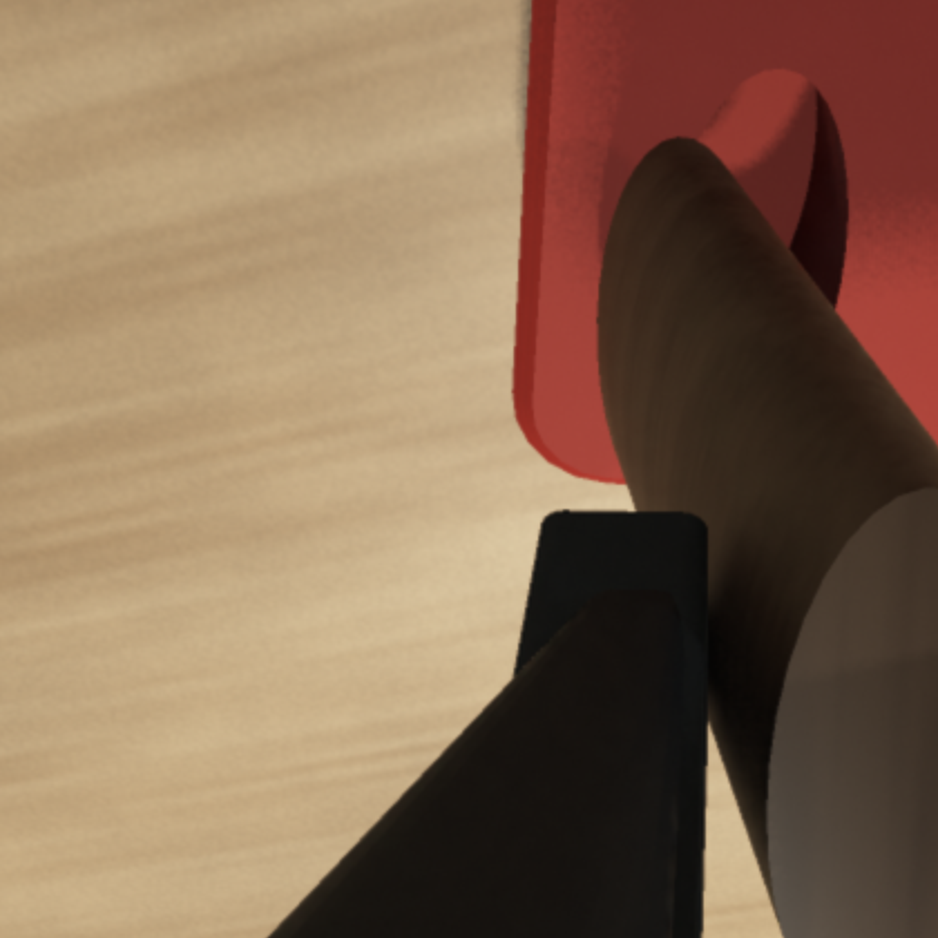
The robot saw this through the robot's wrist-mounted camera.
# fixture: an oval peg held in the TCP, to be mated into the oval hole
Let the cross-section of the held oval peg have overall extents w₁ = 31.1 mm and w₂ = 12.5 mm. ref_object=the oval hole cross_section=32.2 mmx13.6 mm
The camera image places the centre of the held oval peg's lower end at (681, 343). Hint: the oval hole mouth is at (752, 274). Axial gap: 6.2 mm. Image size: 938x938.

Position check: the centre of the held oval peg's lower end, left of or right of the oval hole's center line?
left
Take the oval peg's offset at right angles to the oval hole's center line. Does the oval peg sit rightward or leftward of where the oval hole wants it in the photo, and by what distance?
Leftward, 6 mm
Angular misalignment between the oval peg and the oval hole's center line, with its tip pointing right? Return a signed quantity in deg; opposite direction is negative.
-11
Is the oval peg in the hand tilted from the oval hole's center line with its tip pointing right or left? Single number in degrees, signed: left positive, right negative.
11
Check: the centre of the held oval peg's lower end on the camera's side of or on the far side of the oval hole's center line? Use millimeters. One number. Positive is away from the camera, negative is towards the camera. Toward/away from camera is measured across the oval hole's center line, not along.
2
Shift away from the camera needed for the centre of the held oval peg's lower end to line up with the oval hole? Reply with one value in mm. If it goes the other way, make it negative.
-2
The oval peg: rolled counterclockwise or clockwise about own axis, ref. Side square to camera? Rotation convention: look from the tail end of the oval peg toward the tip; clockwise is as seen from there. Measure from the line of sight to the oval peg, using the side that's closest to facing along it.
clockwise
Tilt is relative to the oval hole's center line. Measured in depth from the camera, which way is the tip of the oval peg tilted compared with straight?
Away from the camera
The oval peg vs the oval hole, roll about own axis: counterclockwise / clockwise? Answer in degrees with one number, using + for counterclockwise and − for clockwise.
6
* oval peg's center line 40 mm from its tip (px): (848, 679)
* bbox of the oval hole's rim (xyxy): [660, 72, 847, 448]
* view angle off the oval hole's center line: 27°
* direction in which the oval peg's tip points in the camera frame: [-0.15, -0.45, 0.88]
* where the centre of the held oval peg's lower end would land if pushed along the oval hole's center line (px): (679, 303)
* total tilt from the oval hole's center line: 11°
